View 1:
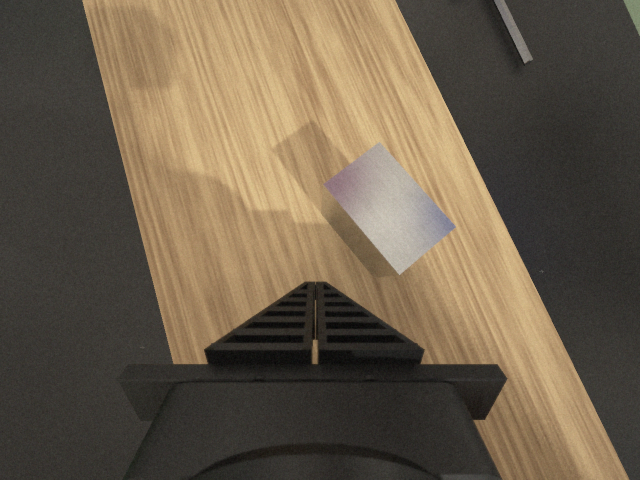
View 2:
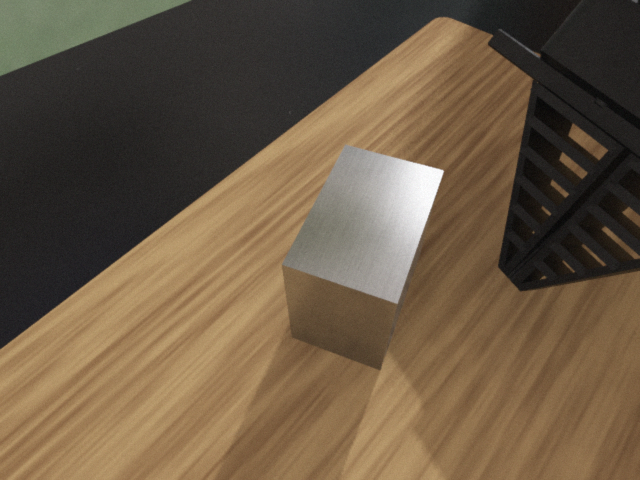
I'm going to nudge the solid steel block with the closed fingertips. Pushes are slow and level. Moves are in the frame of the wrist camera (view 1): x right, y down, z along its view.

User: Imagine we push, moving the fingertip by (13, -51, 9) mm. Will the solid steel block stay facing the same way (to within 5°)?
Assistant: No

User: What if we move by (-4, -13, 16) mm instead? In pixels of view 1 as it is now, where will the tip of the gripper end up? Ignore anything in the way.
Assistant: (309, 262)
